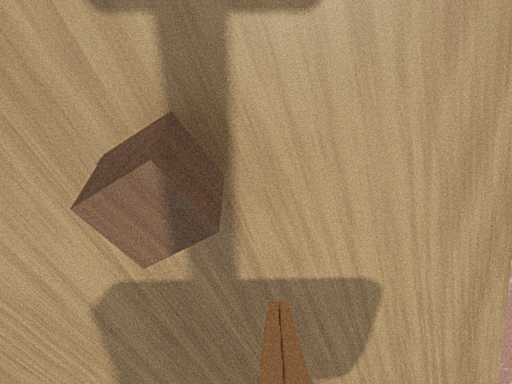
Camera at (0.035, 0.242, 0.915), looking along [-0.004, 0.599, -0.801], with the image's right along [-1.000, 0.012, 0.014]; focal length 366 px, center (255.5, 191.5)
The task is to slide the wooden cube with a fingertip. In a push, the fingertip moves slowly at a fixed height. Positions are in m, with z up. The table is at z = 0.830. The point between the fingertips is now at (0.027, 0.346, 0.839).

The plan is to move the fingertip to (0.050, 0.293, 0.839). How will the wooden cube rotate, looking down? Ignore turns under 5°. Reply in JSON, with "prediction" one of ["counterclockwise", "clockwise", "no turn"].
{"prediction": "counterclockwise"}

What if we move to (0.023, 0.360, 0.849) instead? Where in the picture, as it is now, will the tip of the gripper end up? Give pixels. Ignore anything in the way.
(290, 353)
